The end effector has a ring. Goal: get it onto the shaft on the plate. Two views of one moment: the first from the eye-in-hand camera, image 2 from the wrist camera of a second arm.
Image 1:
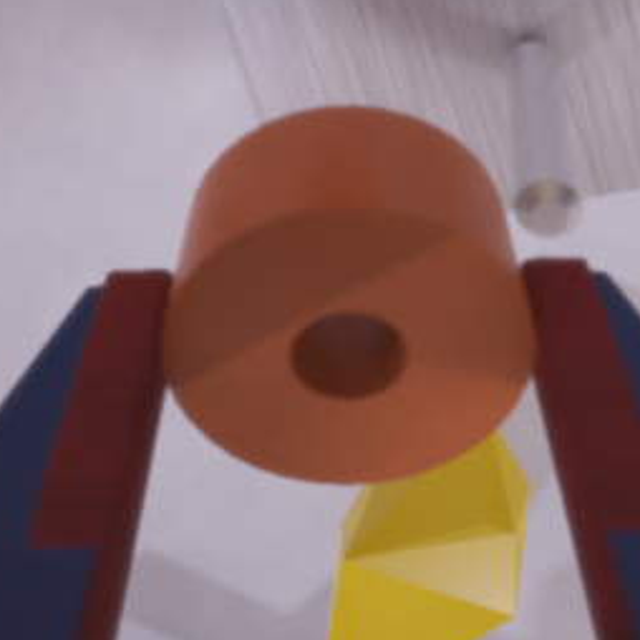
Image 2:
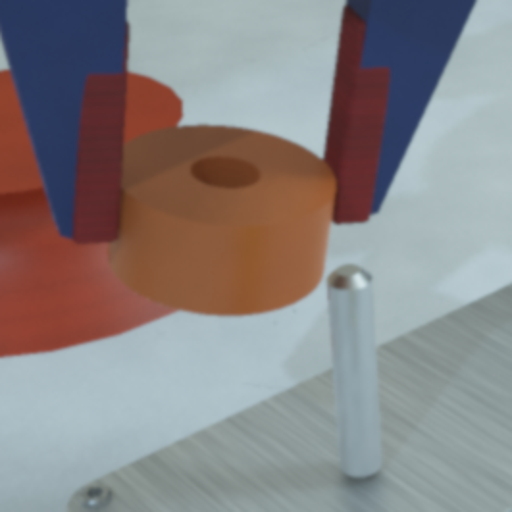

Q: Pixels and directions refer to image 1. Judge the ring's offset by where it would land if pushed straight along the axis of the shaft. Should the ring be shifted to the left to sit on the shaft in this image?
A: No

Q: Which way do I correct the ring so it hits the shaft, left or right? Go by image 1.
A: right

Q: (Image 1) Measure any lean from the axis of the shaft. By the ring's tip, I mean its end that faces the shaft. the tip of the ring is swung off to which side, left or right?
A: left

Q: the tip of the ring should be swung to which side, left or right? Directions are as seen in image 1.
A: right

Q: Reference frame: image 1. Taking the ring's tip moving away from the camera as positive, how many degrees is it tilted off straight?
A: -5°
